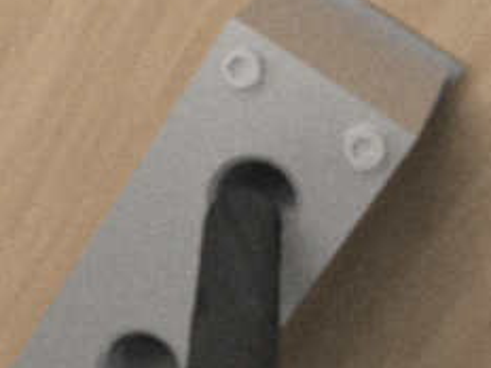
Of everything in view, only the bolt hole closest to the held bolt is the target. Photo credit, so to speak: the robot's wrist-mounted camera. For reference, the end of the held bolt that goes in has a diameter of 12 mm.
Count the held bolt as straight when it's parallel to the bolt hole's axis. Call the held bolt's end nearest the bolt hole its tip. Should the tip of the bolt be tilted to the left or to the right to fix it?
The tip should be tilted to the right.

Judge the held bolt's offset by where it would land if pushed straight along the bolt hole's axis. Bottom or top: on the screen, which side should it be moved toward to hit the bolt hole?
top

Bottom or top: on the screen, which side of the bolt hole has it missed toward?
bottom

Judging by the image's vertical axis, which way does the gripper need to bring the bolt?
Up

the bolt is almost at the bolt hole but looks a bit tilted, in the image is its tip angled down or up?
its tip is angled up.

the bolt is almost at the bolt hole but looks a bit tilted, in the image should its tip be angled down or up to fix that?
its tip should be angled down.

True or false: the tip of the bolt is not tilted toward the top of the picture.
False
